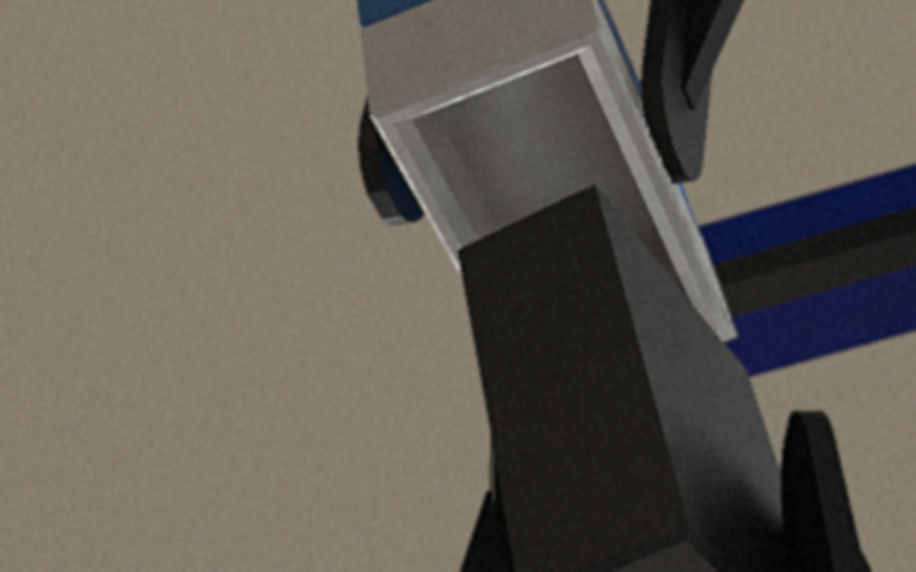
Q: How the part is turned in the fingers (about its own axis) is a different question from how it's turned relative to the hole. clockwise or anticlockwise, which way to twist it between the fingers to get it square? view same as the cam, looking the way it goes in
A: clockwise
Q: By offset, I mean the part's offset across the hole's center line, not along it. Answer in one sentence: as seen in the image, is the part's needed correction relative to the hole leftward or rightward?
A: Its needed correction is leftward.
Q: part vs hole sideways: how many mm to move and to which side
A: 2.1 mm, left
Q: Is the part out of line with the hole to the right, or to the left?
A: right
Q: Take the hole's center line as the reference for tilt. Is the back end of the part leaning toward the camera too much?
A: No
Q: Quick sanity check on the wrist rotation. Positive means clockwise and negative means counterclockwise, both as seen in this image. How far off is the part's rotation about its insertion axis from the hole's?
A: -8°
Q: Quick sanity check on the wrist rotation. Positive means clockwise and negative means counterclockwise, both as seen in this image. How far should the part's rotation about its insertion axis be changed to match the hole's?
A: 8°
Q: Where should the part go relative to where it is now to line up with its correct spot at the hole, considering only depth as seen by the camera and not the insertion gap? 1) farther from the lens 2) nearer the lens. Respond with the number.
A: 2
